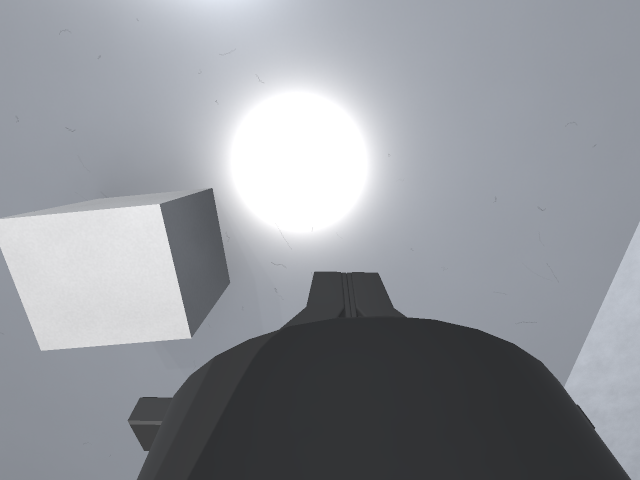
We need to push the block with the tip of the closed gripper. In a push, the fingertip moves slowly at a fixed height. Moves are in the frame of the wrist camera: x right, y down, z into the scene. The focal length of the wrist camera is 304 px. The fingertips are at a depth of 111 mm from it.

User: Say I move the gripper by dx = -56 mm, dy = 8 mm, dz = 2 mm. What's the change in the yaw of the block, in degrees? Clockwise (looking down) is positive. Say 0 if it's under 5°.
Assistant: 30

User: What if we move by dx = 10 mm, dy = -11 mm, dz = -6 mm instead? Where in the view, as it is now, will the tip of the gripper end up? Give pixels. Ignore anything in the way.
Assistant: (375, 259)

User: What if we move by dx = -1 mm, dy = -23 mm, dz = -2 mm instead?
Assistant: (341, 227)

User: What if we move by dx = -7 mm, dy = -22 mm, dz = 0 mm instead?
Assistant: (324, 228)
